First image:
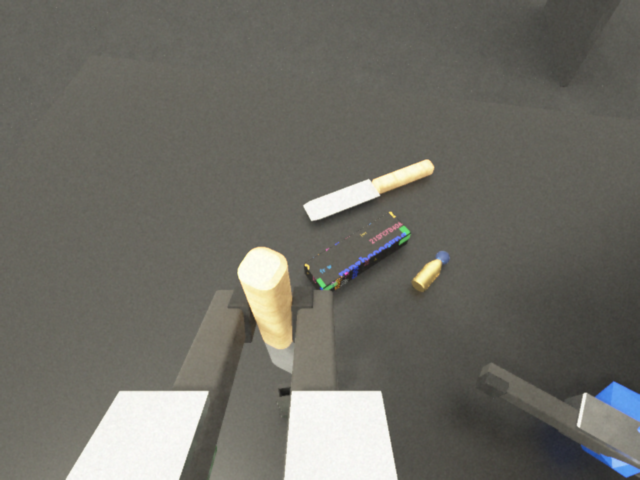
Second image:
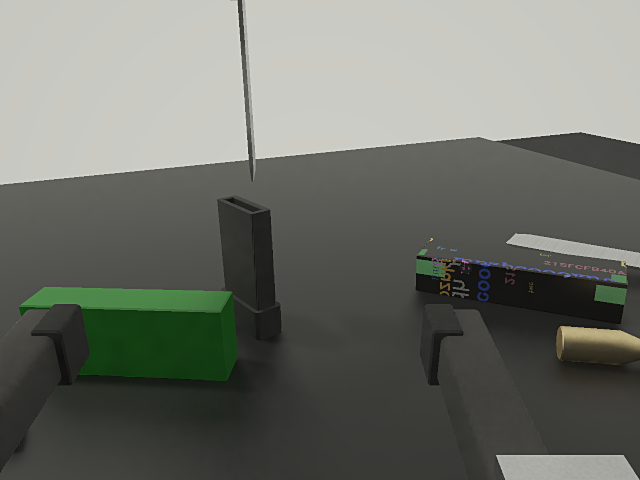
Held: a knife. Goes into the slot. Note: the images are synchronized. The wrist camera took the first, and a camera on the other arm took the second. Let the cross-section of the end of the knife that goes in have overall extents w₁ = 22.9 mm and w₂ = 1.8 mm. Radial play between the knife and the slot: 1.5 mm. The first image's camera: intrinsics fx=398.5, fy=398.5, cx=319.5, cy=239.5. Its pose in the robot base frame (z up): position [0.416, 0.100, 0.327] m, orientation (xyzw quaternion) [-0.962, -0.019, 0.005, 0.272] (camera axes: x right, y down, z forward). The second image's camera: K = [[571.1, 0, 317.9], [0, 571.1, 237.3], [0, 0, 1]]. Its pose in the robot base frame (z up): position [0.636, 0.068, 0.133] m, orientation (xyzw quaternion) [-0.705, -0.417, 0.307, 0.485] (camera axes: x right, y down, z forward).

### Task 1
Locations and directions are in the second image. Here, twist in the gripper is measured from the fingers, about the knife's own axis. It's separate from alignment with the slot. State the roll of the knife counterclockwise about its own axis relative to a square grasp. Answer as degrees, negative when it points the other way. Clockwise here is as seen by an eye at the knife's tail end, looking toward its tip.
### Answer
-26
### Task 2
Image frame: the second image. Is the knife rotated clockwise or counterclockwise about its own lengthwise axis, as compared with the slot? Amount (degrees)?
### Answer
Clockwise, 33 degrees
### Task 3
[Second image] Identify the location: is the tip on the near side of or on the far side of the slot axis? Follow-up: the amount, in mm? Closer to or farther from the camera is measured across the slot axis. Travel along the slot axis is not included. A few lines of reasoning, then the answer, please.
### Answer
Tip at [253, 176], slot at [242, 204]
Gap along the axis ≈ 10.6 mm
Pushed straight in, it lands at [255, 198]
Its miss has a component of 5.1 px to the far side
Scale that way ≈ 0.6 px/mm
Offset = 5.1 / 0.6 = 8.5 mm
Final answer: Far side, 8.5 mm
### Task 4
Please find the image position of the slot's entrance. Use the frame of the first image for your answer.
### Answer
[299, 389]
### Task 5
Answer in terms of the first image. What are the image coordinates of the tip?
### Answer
[290, 372]
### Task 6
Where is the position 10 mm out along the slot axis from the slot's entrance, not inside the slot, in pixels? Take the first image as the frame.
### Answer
[298, 386]
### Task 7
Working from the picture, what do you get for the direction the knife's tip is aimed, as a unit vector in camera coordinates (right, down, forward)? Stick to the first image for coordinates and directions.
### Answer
[0.00, 0.52, 0.85]
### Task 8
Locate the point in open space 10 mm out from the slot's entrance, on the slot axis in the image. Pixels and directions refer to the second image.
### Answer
[241, 182]
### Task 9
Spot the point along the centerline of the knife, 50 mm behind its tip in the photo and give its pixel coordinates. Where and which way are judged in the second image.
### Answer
[245, 62]
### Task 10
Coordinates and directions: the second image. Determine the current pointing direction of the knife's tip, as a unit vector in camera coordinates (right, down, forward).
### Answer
[0.03, 0.94, 0.34]
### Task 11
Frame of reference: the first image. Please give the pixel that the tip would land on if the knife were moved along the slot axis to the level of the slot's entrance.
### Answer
[291, 376]
